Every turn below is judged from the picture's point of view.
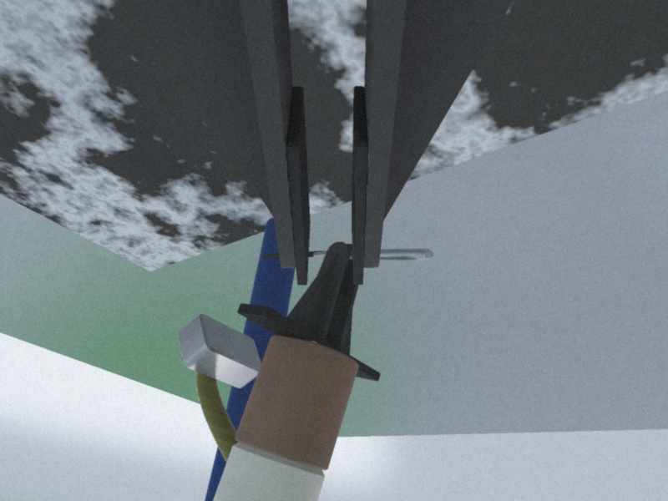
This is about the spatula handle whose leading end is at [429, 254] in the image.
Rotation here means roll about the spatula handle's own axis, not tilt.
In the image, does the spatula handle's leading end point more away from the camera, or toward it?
toward
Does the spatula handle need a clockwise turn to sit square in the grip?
yes
